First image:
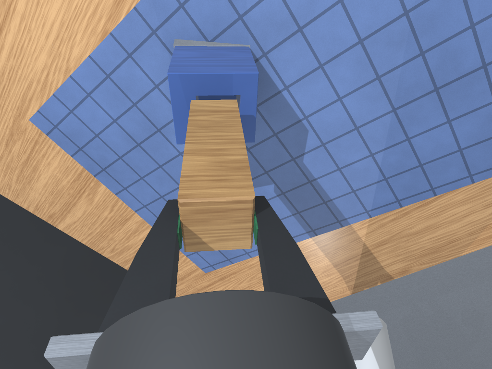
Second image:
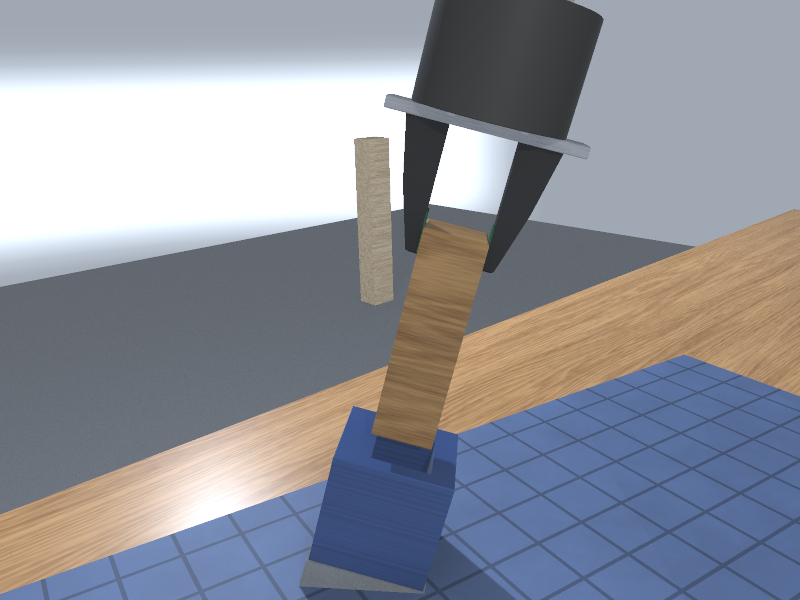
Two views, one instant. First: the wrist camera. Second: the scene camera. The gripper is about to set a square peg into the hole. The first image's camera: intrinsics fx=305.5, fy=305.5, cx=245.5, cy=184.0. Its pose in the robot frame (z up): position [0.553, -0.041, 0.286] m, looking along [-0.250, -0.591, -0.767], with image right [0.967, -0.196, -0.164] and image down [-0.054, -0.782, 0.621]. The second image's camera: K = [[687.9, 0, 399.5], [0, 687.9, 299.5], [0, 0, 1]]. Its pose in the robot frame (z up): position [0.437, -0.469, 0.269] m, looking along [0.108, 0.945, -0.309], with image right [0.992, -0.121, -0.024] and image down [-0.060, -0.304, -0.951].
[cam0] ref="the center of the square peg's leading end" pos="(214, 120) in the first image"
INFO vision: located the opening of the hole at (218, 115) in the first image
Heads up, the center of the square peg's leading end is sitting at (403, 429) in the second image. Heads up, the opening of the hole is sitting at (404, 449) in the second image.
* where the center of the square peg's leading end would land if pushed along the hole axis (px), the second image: (398, 446)
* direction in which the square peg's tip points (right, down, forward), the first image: [-0.09, -0.59, 0.80]
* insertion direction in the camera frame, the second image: [-0.24, 0.91, 0.33]
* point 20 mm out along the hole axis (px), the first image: (219, 128)

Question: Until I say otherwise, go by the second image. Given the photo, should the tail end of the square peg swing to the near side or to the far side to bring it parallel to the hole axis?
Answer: near side

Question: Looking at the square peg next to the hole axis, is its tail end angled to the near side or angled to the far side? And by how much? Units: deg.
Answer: 3° to the far side
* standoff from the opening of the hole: 11.2 mm
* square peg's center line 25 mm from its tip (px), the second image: (414, 388)

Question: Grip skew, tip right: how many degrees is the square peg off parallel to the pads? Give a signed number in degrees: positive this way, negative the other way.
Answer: 0
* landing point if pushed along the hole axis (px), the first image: (214, 113)
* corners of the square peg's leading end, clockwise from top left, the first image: (192, 100), (235, 100), (235, 138), (195, 139)
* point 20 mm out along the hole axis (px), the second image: (413, 418)

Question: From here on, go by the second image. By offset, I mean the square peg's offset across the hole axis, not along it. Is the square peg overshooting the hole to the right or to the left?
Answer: left

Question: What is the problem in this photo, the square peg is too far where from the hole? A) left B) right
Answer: A
